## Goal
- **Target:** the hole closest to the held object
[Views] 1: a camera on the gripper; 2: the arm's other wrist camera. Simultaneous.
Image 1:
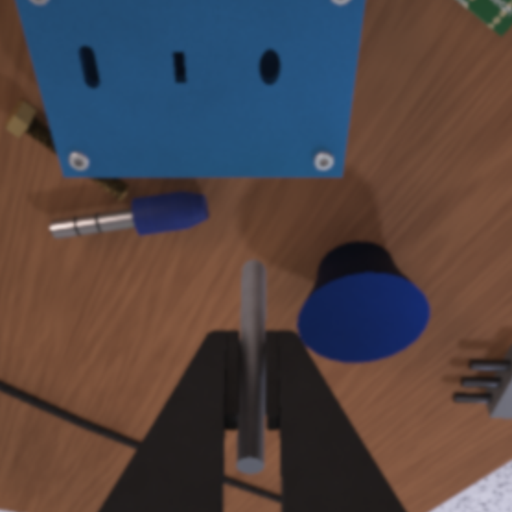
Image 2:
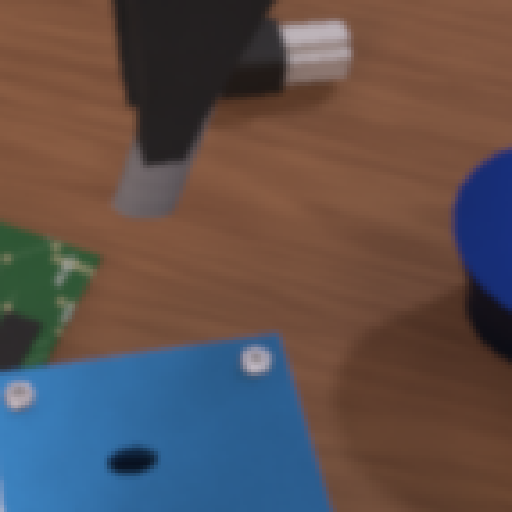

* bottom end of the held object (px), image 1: (253, 273)
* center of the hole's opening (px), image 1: (269, 67)
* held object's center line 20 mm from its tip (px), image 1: (251, 383)
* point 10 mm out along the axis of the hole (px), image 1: (270, 90)
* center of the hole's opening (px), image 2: (132, 460)
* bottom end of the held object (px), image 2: (144, 205)
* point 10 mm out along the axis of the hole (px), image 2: (133, 430)
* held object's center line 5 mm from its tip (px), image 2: (154, 176)
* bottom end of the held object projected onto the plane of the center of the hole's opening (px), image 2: (133, 481)
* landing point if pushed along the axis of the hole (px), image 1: (253, 65)
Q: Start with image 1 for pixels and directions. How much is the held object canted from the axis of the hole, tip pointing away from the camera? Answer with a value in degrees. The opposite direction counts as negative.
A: -11.9
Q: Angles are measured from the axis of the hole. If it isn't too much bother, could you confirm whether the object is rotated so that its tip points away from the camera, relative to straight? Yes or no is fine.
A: No
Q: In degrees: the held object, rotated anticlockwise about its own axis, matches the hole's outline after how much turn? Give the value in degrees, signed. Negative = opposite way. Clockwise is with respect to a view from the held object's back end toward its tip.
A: 0.0
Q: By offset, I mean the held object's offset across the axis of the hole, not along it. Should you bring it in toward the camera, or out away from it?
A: Out away from it
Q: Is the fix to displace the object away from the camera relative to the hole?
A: Yes
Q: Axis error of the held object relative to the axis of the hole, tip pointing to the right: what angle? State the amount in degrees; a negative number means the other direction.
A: +1.3
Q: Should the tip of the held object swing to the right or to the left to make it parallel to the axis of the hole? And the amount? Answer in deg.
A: 1.3 degrees left
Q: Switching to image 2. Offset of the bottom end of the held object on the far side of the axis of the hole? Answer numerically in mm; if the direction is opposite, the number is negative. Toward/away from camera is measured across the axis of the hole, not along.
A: -3.8
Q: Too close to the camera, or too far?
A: Too close.
